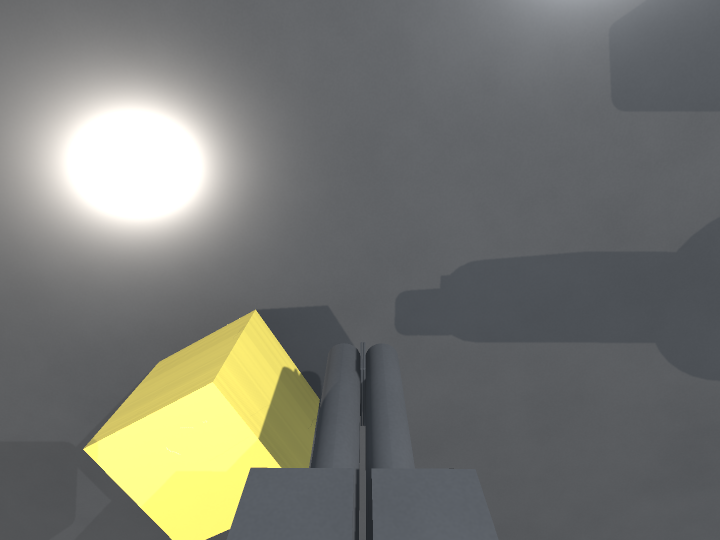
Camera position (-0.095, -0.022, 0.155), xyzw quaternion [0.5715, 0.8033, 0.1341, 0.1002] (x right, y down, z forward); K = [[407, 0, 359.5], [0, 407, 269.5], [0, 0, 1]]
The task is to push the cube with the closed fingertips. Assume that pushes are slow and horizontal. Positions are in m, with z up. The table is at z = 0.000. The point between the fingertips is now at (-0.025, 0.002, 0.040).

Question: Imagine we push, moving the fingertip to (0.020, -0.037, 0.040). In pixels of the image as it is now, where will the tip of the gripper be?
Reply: (217, 440)

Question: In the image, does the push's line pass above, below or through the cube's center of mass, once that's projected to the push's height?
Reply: Through it

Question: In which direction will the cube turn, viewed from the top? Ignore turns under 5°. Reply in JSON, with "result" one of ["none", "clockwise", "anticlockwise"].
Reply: {"result": "none"}

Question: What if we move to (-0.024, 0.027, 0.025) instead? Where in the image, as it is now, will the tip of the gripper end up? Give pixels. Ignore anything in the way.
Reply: (424, 368)
